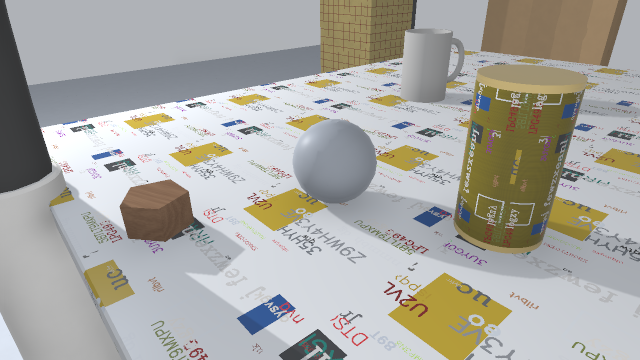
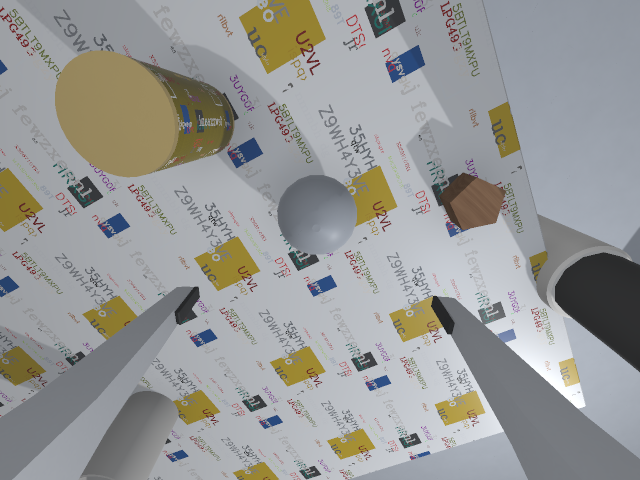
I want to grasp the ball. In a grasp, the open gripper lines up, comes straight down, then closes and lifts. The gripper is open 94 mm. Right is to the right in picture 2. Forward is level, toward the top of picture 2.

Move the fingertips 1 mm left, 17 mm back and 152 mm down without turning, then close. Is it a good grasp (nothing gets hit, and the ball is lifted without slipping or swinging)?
Yes

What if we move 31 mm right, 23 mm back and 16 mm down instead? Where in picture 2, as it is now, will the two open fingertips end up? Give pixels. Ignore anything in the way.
[284, 316] and [479, 324]

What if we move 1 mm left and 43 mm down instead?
[227, 249] and [401, 256]
